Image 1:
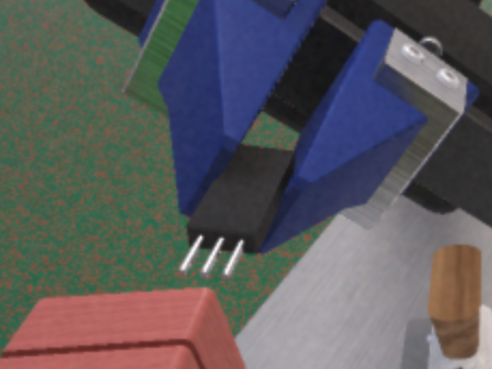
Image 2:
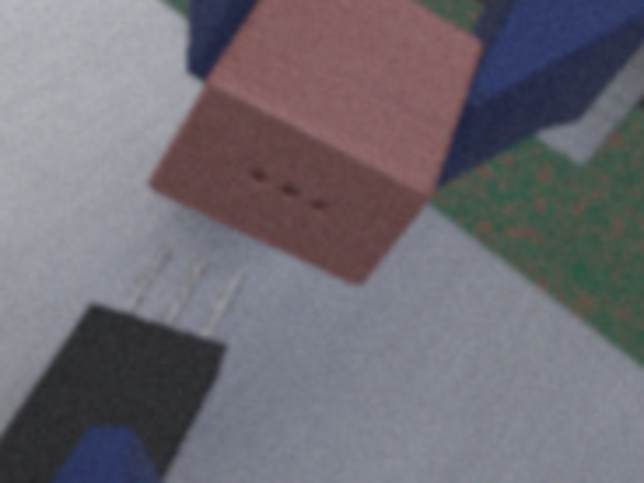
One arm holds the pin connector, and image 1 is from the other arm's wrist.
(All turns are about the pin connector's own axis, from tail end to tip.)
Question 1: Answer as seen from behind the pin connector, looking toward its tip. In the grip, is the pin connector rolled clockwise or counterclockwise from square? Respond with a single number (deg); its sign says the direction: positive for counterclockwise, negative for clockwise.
-28
